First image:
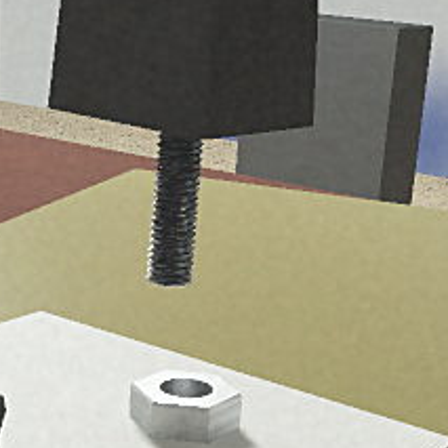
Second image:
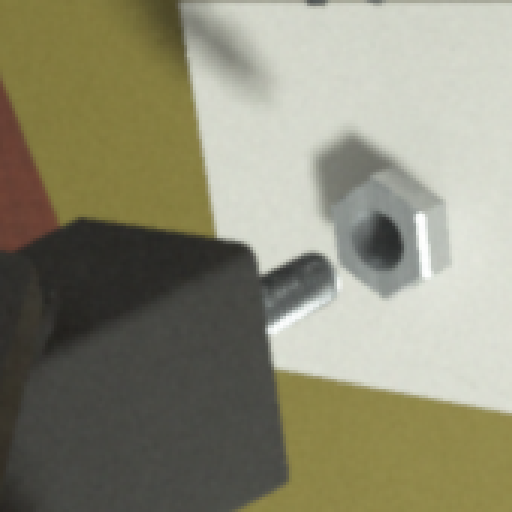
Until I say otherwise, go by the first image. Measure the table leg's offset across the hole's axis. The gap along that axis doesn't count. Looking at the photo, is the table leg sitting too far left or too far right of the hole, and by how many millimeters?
Too far left, 3.2 mm

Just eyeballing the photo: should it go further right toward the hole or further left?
It should go further right.

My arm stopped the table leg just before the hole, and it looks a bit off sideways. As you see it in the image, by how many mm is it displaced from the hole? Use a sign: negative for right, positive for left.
+3.2 mm

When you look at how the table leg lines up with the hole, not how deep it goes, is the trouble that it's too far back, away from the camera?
Yes

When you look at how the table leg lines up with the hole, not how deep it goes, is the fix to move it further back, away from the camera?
No

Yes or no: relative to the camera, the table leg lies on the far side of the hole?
Yes
